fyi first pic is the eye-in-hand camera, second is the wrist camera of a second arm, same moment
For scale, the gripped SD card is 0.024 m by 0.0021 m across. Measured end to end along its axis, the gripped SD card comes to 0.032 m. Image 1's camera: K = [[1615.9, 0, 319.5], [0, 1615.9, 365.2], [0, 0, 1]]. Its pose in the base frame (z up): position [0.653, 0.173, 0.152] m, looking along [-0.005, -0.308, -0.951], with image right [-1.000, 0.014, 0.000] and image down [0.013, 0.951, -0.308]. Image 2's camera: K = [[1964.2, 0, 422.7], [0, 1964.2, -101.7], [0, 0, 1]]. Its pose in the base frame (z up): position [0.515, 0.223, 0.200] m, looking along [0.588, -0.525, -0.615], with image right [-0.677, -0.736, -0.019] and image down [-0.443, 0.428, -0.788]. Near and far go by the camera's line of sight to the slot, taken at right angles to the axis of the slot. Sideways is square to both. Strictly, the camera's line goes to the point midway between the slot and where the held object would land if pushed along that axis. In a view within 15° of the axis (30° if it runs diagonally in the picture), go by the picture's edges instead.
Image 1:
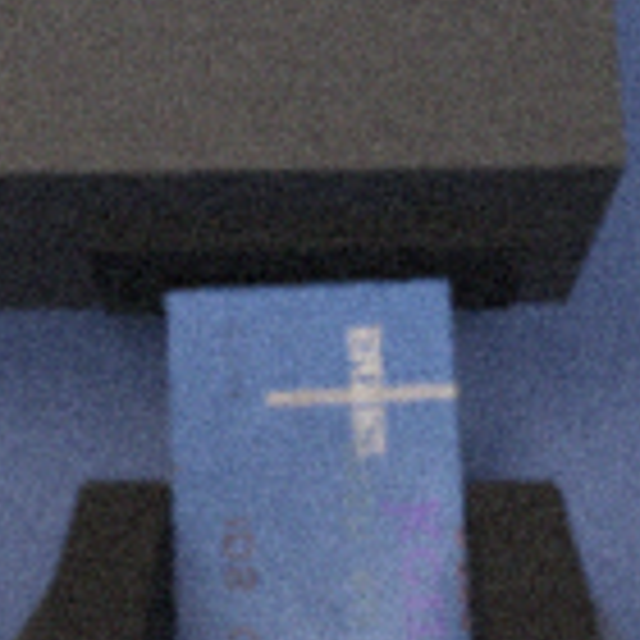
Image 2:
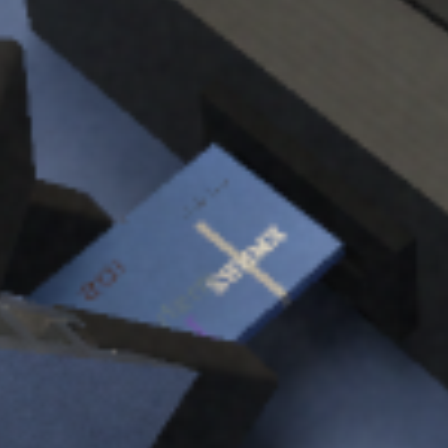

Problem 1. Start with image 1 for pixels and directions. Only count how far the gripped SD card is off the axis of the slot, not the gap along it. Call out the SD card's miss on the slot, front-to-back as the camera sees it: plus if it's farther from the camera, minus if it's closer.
-5 mm
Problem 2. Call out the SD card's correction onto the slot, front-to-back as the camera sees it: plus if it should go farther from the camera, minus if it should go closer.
+5 mm
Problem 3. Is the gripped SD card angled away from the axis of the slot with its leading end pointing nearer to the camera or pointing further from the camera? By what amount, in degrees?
9° nearer
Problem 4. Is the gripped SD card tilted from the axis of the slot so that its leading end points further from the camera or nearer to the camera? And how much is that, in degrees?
9° nearer
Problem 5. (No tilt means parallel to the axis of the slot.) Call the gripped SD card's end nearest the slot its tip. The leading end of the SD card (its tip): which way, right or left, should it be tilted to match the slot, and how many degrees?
Right, 2°
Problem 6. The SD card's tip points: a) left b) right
a
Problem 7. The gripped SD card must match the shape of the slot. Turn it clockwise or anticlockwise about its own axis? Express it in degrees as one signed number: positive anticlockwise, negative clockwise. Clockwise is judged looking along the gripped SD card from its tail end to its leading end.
0
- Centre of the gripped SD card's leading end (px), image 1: [307, 288]
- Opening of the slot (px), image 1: [308, 282]
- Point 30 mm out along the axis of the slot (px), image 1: [312, 617]
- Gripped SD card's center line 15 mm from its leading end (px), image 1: [315, 462]
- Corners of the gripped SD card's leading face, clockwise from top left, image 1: [167, 292], [447, 280], [445, 285], [169, 297]
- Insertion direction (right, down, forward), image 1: [-0.01, -0.95, 0.31]
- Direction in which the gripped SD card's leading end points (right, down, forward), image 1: [-0.05, -0.99, 0.16]
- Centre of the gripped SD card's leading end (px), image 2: [278, 197]
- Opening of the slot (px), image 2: [296, 213]
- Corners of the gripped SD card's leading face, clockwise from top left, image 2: [214, 143], [343, 243], [346, 253], [218, 153]
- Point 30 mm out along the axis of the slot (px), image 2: [99, 343]
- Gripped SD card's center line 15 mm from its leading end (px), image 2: [187, 275]
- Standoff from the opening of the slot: 2 mm
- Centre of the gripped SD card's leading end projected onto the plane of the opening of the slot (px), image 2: [293, 187]
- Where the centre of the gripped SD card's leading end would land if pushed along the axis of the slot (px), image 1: [307, 263]
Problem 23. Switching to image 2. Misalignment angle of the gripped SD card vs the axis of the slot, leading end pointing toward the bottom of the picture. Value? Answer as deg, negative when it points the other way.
-7
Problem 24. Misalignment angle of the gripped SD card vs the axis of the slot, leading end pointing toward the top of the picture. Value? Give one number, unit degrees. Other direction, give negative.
7
